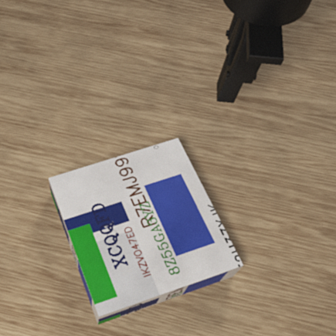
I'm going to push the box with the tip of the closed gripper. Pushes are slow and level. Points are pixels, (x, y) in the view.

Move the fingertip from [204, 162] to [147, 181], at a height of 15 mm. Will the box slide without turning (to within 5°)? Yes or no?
No

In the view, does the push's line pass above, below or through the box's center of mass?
Above it

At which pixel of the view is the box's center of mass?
[139, 227]

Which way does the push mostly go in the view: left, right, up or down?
left
